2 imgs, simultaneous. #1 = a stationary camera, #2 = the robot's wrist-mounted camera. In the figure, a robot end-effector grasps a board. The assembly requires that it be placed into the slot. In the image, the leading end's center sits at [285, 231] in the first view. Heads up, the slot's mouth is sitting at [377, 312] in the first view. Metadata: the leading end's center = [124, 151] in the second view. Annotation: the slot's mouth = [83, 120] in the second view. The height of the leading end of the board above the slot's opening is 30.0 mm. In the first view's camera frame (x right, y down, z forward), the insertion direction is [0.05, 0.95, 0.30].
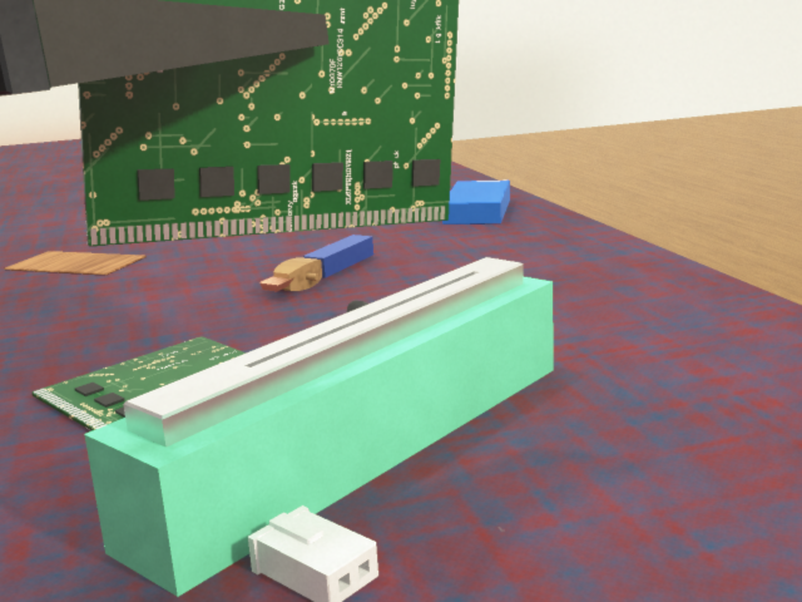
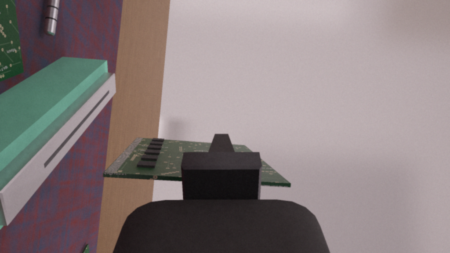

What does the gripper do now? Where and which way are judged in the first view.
Tilt the board's back end 5.4 deg left, pivoting on its leading end. Twist it 20.5 deg counterclockwise, as seen from its back end. Shift the board 22 mm right and 21 mm to the far side. Then push it straight in.

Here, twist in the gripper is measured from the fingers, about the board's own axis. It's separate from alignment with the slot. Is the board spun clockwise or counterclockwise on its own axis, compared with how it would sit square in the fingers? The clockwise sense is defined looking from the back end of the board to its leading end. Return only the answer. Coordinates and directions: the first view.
clockwise
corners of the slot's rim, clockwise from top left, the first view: [249, 363], [470, 272], [477, 273], [255, 365]
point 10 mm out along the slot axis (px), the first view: [374, 278]
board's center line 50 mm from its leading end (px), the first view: [285, 19]
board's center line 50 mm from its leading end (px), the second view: [228, 158]
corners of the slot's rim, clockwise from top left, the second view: [108, 90], [108, 93], [46, 166], [45, 161]
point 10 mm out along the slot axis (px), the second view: [102, 121]
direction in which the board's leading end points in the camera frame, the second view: [-0.99, -0.08, -0.14]
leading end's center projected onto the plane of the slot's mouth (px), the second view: [60, 147]
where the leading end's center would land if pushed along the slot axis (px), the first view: [296, 346]
